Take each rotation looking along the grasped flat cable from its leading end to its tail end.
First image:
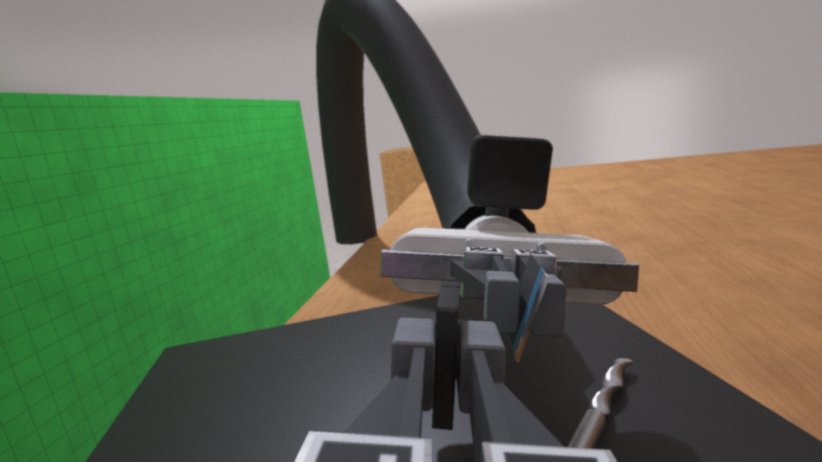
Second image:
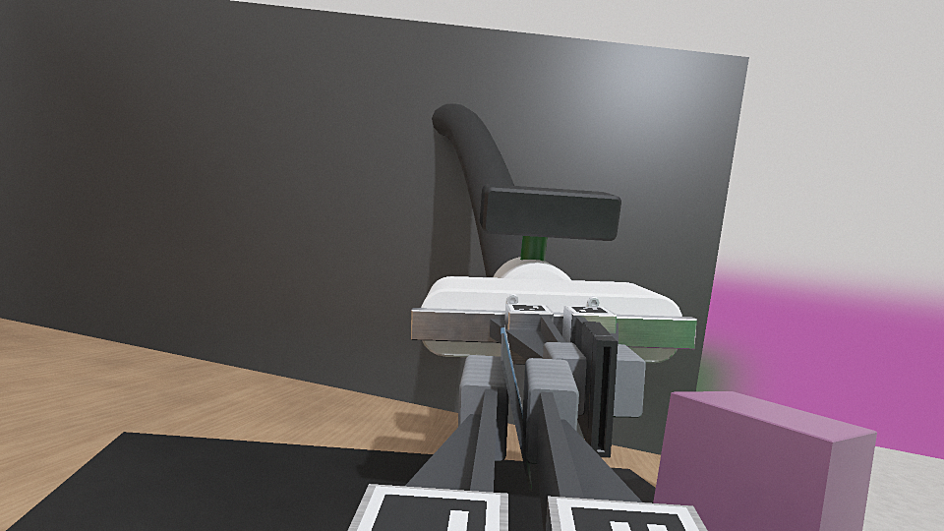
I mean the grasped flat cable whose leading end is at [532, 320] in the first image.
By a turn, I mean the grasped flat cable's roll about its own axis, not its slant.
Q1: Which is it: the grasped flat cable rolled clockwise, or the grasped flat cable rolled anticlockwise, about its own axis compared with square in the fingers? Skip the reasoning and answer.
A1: clockwise
